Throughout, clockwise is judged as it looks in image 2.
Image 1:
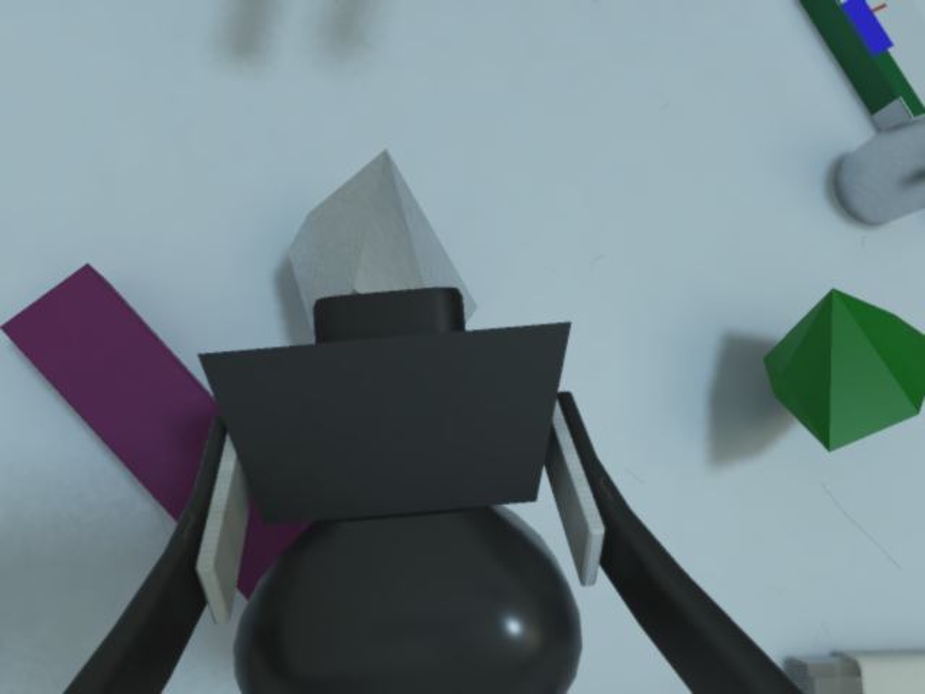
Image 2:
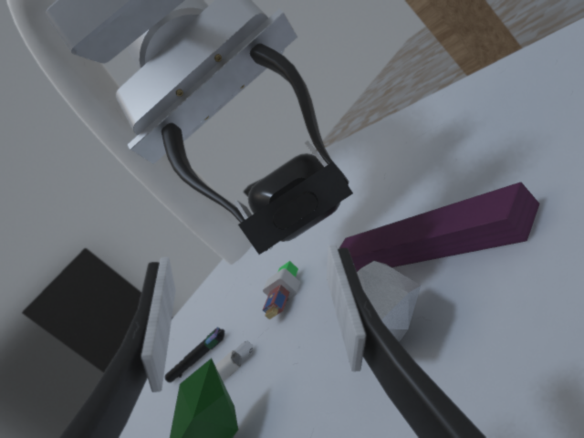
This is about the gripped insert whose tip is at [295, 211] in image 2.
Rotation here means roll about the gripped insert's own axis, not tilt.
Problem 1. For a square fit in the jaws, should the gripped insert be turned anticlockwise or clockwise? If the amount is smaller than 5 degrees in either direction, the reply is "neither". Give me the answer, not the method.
Anticlockwise
